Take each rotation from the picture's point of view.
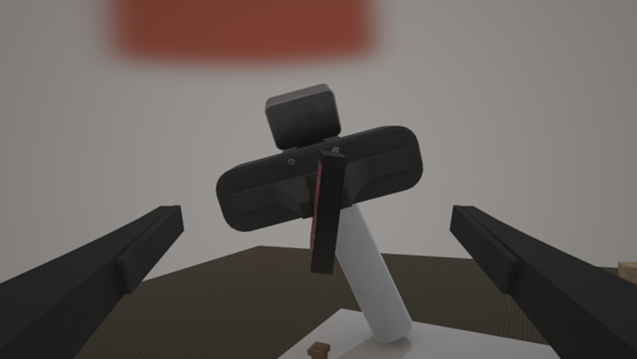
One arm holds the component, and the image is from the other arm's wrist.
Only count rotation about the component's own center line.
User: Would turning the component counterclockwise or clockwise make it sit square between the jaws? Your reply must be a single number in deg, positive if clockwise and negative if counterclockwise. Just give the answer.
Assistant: -21
